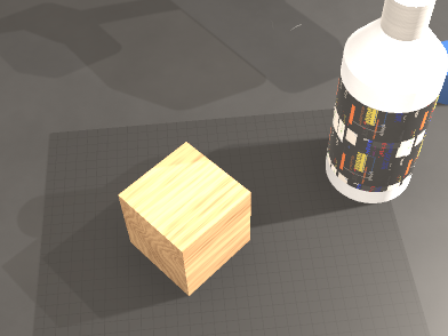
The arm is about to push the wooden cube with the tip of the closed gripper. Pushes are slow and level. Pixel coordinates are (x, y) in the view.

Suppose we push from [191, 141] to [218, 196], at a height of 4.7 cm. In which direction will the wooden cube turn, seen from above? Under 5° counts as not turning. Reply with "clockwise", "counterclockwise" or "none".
clockwise
